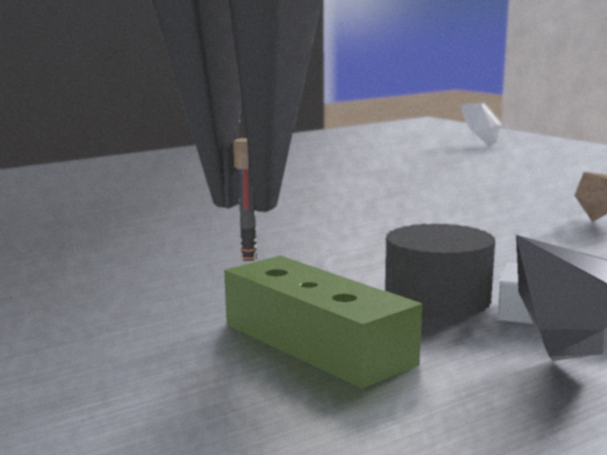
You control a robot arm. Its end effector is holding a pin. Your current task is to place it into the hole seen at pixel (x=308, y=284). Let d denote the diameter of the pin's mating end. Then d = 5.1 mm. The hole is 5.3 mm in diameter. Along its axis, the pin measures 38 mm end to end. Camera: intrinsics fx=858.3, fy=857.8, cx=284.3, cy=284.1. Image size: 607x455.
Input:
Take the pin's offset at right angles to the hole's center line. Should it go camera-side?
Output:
Yes.
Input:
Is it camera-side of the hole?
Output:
No.
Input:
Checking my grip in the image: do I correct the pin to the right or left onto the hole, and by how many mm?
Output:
Right, 19 mm
